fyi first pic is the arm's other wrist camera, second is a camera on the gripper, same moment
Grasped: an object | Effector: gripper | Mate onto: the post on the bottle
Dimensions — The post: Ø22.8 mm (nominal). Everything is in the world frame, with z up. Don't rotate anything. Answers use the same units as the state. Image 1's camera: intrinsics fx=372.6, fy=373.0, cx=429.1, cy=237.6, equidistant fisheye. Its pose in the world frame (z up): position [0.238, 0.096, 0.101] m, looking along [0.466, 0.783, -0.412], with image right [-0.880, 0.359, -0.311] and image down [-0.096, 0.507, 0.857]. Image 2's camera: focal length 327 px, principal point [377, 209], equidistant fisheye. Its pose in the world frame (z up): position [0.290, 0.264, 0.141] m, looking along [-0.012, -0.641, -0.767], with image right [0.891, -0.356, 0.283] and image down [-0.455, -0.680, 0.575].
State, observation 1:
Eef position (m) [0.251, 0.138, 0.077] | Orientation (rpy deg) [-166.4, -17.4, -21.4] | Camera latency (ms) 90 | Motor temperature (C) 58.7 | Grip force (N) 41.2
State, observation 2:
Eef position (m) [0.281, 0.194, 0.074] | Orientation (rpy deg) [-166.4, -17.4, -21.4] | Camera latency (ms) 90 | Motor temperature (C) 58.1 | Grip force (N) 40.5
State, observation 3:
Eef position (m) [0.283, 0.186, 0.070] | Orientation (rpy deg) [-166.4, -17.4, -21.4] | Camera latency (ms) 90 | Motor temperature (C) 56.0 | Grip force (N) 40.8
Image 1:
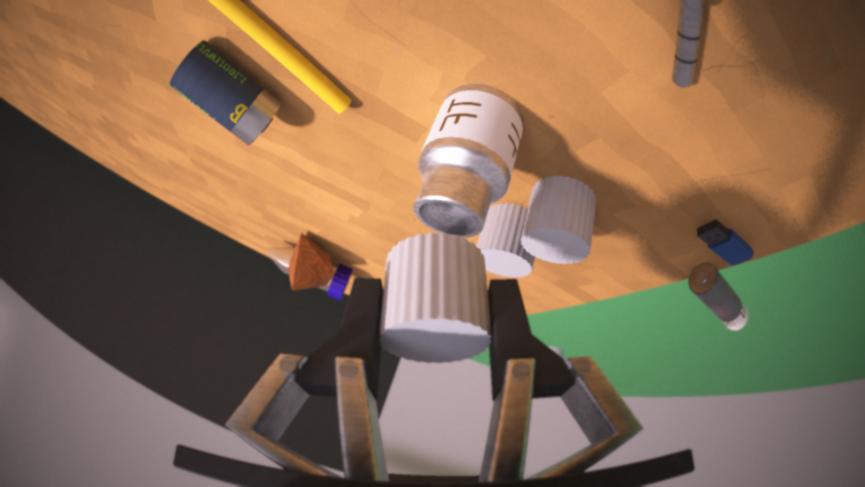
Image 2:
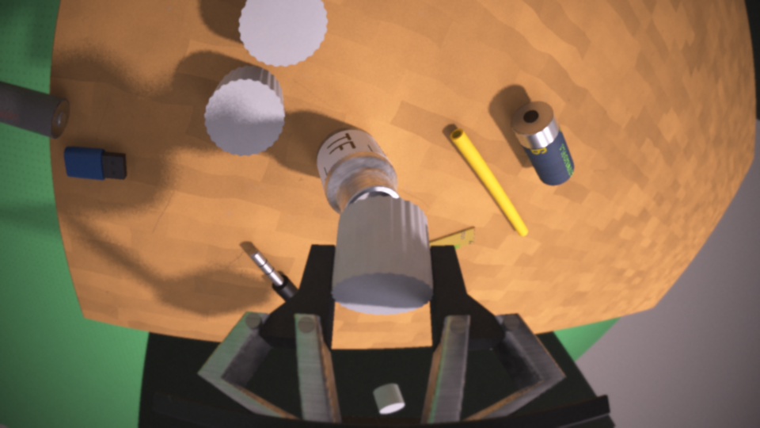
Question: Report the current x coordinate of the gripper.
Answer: 0.283

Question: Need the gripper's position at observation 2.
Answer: [0.281, 0.194, 0.074]
